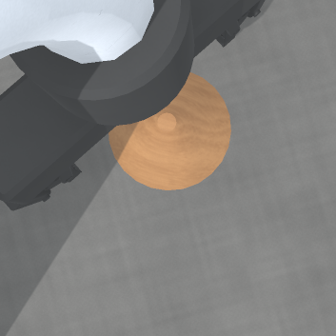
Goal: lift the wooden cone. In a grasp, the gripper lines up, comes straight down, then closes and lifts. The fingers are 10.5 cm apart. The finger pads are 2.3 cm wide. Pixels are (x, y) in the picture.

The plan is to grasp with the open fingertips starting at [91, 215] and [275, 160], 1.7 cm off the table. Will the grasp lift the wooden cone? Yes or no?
No
